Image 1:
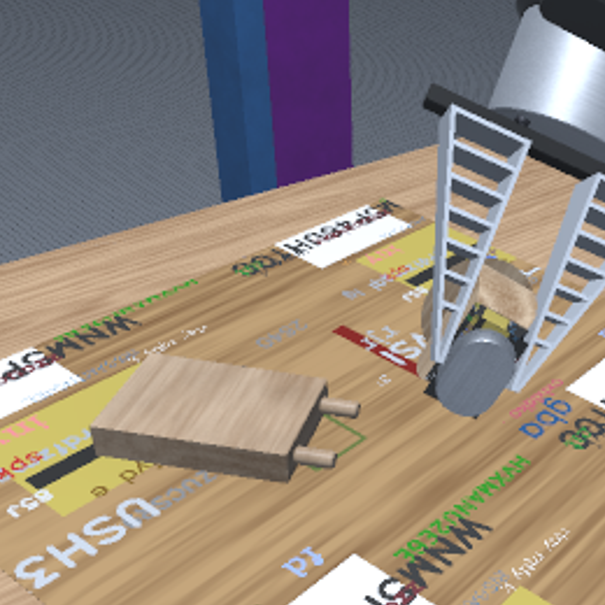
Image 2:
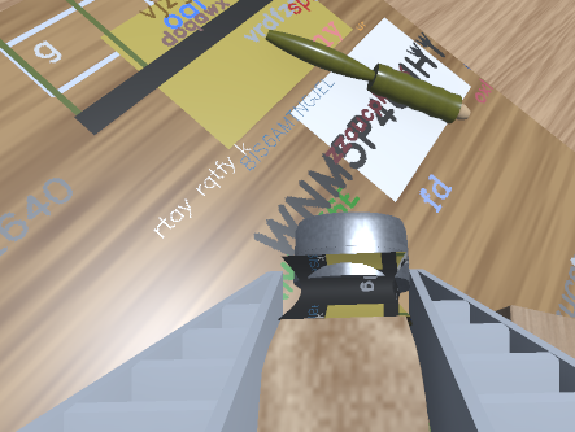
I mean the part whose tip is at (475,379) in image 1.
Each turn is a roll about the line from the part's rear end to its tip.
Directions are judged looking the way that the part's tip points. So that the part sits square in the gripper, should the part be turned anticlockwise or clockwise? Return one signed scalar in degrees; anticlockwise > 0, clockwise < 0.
-7
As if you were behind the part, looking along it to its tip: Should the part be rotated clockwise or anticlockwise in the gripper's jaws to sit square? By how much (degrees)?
Clockwise, 7 deg
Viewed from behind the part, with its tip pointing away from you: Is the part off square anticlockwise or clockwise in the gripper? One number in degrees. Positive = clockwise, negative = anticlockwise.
-7
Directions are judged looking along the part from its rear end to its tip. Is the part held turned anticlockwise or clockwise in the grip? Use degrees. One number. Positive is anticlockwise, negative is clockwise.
7
